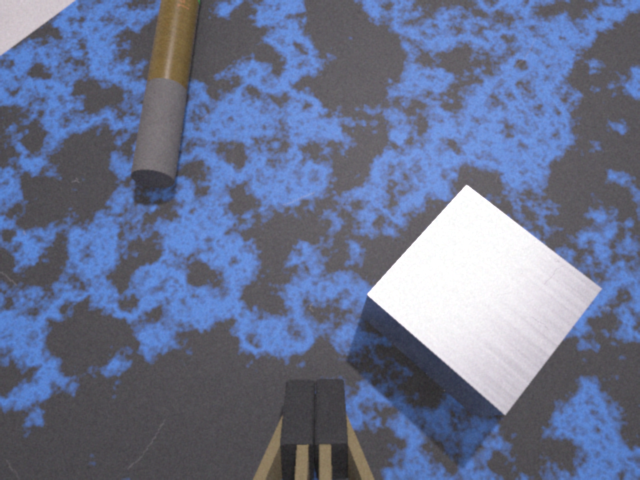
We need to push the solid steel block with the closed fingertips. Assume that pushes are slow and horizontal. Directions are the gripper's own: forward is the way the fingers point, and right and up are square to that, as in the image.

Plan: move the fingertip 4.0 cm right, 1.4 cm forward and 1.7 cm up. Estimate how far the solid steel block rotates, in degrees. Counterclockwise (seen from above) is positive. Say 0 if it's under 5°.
0

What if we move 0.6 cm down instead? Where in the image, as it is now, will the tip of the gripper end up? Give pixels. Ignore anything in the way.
(316, 411)
